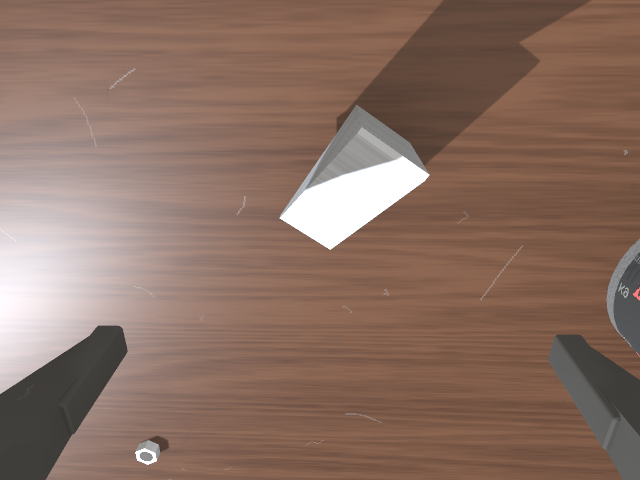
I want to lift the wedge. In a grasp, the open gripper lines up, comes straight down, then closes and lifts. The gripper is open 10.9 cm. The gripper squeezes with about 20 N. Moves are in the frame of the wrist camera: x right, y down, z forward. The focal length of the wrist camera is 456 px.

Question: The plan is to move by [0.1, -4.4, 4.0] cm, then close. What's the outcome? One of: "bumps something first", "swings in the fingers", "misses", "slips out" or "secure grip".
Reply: secure grip
